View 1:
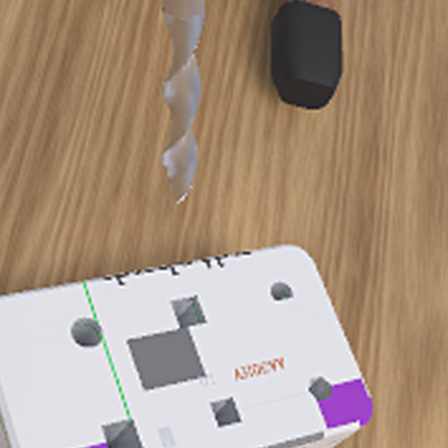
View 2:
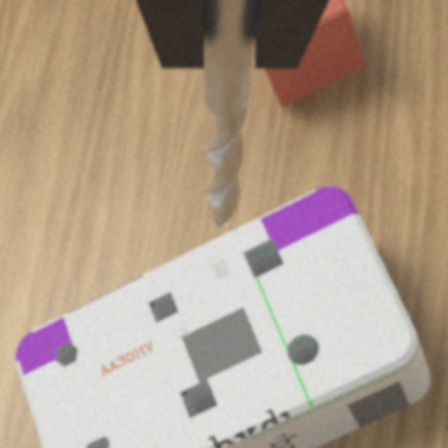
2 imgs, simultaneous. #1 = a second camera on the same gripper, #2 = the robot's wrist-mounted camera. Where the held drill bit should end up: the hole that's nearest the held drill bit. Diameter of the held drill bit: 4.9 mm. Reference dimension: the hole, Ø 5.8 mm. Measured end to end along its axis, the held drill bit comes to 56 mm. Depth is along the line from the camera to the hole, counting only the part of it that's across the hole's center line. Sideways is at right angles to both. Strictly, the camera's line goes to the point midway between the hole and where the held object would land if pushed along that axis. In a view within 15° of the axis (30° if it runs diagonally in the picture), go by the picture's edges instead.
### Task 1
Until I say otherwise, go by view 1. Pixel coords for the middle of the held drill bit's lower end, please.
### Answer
(178,188)
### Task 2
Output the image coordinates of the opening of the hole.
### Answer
(87,332)
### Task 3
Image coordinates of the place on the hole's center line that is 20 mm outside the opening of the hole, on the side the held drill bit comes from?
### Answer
(118,282)
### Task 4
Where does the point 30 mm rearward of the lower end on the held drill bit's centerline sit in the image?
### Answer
(183,13)
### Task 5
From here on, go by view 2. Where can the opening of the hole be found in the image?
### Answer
(302,349)
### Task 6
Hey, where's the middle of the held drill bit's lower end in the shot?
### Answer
(220,210)
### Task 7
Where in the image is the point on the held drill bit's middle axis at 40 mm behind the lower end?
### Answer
(228,54)
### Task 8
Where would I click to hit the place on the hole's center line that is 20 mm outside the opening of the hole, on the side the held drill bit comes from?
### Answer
(274,301)
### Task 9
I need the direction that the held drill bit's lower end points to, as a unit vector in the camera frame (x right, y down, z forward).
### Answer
[0.00, 0.17, 0.99]
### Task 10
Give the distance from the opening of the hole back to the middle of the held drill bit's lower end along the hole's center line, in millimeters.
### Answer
49.1 mm
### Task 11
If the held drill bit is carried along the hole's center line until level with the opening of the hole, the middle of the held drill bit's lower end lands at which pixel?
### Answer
(302,349)
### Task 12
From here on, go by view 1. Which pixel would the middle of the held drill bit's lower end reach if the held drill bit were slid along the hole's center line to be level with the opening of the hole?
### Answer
(86,332)
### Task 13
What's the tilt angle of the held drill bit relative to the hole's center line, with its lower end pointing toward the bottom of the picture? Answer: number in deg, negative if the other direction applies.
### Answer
8
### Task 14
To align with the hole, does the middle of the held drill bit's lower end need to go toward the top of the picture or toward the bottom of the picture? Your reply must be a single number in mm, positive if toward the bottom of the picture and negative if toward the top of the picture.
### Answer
-0.1
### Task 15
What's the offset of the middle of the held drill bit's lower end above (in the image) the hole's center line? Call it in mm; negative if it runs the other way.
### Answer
-0.1
